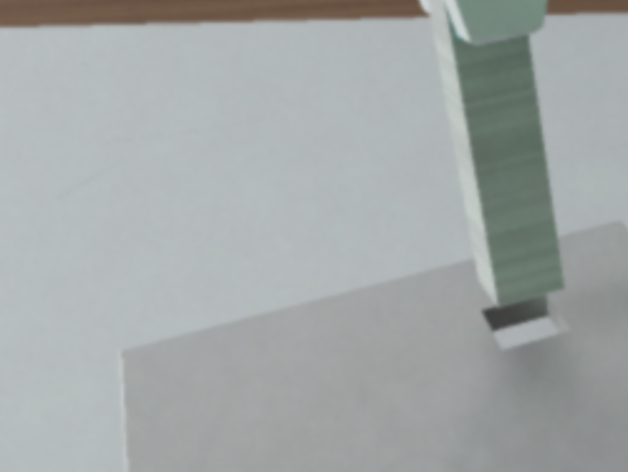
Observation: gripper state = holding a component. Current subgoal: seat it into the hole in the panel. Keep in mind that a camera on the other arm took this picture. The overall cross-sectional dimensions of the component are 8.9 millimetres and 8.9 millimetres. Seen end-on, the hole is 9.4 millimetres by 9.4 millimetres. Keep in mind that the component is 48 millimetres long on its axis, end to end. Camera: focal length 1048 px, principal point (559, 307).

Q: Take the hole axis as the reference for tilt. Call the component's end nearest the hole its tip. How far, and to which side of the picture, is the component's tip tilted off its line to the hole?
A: 3° to the right

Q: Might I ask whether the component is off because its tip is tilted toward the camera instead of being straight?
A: Yes

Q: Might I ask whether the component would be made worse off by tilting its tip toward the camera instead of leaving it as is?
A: Yes
